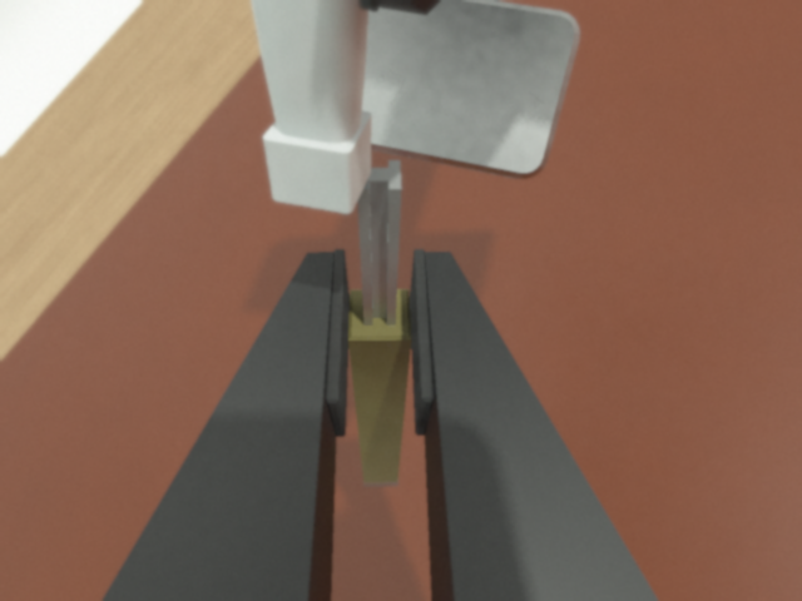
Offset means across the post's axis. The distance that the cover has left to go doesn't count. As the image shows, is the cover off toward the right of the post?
No
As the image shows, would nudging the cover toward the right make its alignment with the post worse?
No
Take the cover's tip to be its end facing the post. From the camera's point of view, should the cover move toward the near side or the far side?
Toward the far side.
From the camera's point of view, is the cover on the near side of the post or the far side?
The near side.
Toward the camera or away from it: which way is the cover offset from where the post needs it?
Toward
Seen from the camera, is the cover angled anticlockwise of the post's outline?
No
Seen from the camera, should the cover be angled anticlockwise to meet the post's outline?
Yes
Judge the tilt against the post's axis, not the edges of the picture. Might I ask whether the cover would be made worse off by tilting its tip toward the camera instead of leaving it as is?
Yes
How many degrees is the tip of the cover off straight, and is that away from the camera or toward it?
7.9°, toward the camera
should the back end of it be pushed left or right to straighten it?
left
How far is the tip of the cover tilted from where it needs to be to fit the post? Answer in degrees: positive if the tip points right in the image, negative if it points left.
-2.2°
